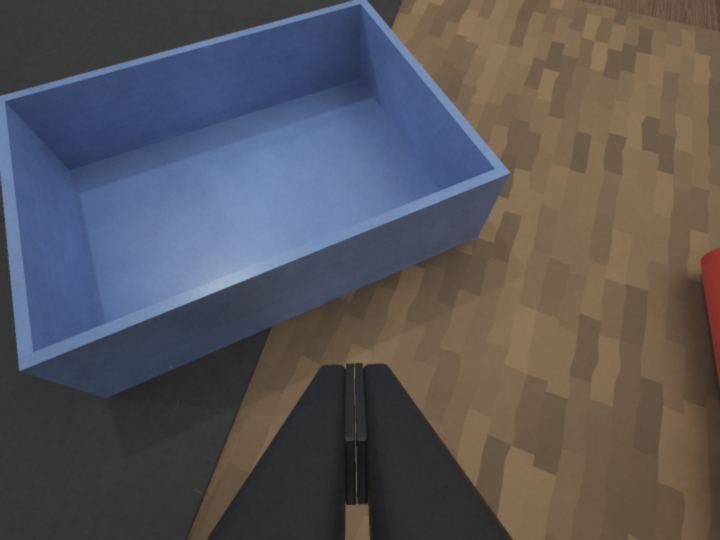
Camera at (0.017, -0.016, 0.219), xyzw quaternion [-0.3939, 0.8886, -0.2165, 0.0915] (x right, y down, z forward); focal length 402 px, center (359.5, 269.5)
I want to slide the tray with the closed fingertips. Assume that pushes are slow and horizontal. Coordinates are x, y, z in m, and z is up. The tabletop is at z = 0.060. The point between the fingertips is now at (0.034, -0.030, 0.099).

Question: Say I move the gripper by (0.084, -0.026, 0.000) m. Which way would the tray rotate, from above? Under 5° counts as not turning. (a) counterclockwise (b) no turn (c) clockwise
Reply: b

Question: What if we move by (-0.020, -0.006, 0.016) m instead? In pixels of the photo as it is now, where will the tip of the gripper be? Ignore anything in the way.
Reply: (431, 421)

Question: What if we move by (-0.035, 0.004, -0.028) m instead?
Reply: (418, 497)

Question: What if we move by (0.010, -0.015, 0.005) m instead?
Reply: (369, 325)

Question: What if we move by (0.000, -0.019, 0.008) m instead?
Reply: (405, 336)

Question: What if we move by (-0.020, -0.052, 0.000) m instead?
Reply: (521, 323)

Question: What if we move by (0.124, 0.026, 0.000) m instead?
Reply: (80, 183)

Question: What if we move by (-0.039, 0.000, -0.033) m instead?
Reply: (433, 497)
